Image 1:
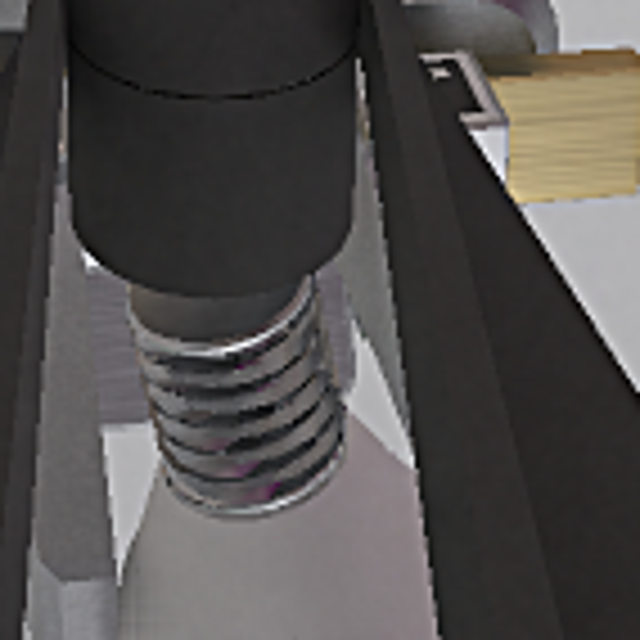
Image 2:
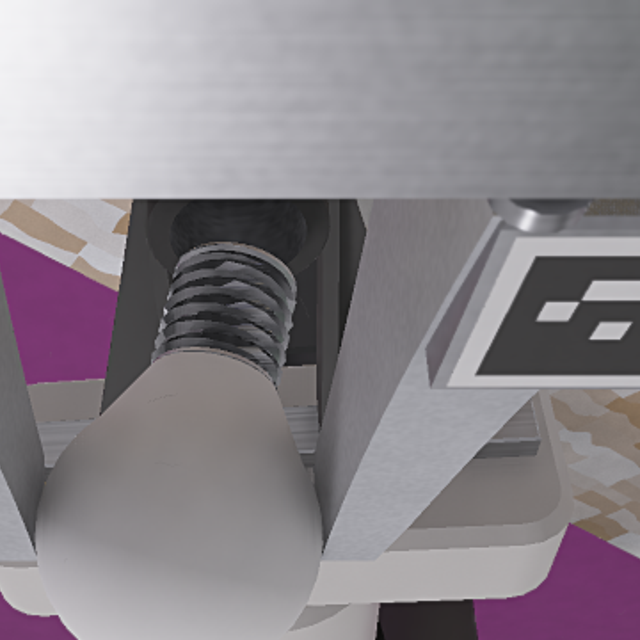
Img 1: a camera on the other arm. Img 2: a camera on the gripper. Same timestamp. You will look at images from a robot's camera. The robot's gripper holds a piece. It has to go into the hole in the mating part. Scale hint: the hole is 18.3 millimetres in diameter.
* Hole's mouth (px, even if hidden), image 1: (211, 208)
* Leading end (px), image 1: (217, 279)
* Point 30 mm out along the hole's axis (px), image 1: (209, 499)
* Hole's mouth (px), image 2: (237, 236)
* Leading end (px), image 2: (236, 279)
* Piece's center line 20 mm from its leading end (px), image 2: (207, 410)
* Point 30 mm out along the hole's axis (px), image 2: (244, 433)
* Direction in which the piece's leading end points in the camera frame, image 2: [0.20, -0.91, 0.36]
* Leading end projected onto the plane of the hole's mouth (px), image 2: (235, 246)
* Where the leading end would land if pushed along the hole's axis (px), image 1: (217, 222)
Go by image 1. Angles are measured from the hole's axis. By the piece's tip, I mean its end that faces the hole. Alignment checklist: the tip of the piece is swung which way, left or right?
left
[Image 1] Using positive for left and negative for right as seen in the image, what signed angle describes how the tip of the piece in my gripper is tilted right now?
12°
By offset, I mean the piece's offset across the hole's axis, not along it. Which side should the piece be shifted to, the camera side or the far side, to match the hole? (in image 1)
The far side, 2.0 mm.
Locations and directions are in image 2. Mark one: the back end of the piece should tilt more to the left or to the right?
right
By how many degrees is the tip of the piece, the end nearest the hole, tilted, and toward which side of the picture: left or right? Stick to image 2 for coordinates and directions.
12° to the right
